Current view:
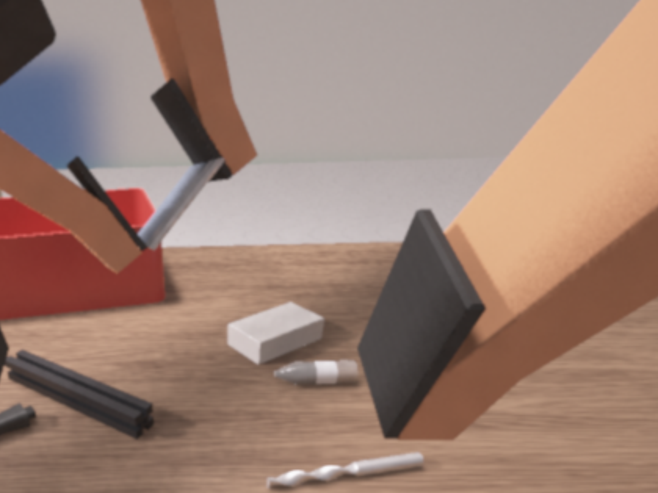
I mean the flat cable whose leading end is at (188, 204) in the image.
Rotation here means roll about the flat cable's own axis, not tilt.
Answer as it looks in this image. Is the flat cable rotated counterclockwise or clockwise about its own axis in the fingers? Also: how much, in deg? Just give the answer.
12° counterclockwise
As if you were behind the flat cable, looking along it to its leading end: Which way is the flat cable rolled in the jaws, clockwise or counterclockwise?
clockwise
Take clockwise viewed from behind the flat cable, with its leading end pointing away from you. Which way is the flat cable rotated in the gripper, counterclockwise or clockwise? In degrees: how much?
12° clockwise
